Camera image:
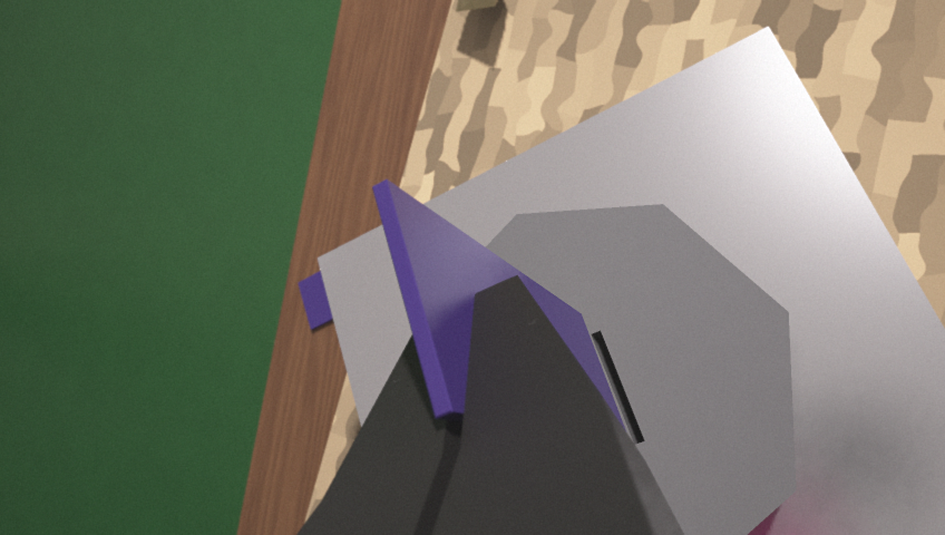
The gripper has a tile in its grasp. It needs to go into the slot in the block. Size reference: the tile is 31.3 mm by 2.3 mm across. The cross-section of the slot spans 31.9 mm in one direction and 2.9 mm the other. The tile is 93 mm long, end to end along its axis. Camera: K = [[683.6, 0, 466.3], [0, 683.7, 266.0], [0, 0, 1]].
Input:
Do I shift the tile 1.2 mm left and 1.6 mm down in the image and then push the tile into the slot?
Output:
Not yet. Tilt the tile's tail end 3 degrees down in the image, pivoting on its tip. Then make that move, and slide it straight in.

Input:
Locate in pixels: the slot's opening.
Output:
(617,386)

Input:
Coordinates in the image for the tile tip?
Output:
(599,374)

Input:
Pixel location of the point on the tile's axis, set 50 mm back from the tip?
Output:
(529,343)

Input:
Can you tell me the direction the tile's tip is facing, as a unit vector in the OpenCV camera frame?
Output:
[0.42, 0.25, 0.87]

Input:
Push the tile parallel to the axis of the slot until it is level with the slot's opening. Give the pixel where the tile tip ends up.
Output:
(621,380)
